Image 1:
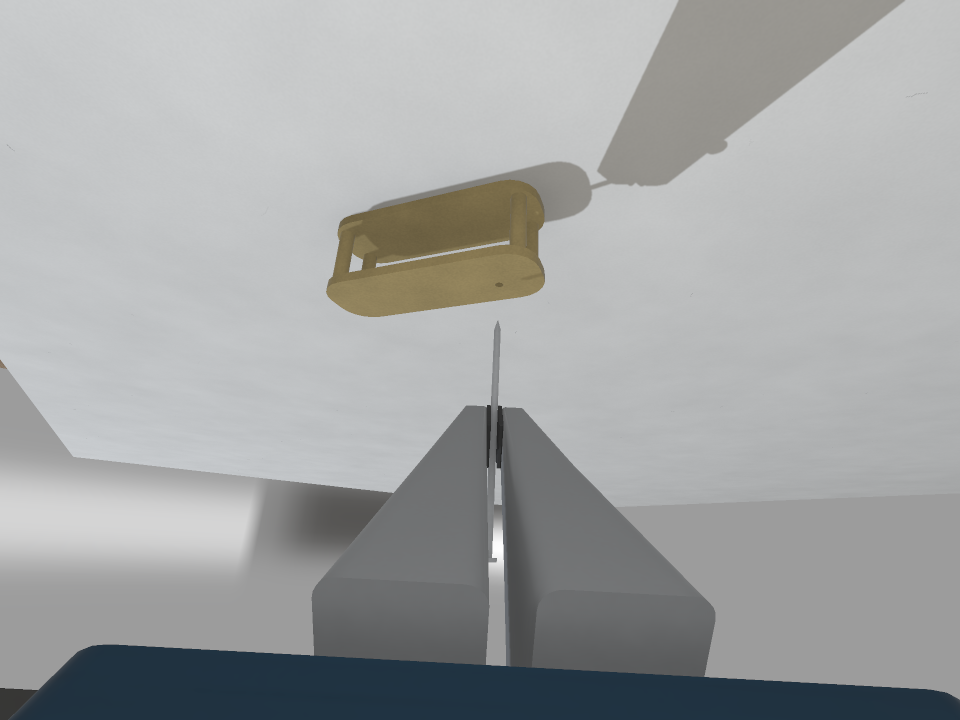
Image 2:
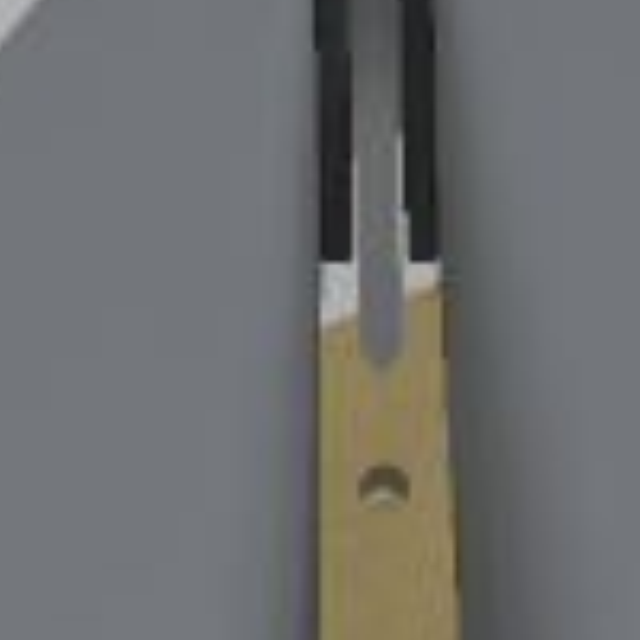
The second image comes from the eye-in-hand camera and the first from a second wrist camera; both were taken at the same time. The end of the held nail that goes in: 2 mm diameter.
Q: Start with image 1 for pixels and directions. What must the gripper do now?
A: It's lined up and straight, so push it straight in.
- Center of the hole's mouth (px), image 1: (499, 284)
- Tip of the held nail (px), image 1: (497, 320)
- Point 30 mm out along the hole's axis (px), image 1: (495, 374)
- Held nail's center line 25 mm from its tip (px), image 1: (494, 399)
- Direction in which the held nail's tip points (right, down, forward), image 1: [0.05, -0.93, 0.37]
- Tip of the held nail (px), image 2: (381, 375)
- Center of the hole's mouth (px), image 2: (384, 488)
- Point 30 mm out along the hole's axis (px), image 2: (377, 193)
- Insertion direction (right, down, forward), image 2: [0.03, 0.65, 0.76]
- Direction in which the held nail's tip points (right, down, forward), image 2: [0.03, 0.65, 0.76]
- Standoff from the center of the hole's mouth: 12.6 mm
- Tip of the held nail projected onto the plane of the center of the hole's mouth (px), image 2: (384, 488)
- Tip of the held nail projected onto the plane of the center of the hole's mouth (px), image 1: (499, 284)
